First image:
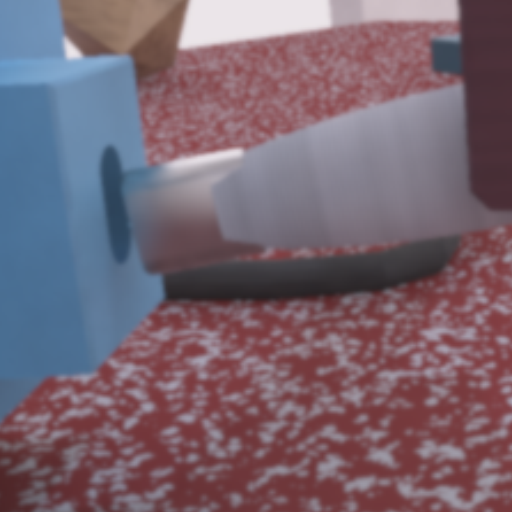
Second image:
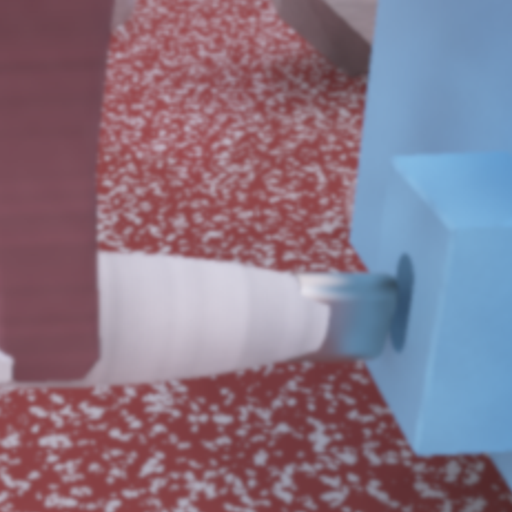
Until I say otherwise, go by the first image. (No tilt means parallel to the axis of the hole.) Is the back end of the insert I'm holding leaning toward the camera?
No.

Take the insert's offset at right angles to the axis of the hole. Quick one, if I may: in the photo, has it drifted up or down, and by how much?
Down, 1.7 mm

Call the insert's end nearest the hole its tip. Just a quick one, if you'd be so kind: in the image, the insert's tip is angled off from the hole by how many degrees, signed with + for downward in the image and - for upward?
+9°

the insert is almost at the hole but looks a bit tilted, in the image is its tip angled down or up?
its tip is angled down.
